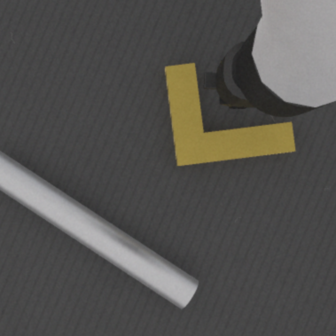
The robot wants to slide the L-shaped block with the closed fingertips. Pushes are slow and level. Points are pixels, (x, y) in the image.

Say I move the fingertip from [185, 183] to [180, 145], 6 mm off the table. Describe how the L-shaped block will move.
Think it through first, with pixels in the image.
In the image, it goes mostly up.
The center of mass is at [215, 127].
The push's line passes left of the center of mass.
Pushing up, left of the center of mass, turns it clockwise.
Answer: It slides, and turns clockwise by about 15° (seen from above).
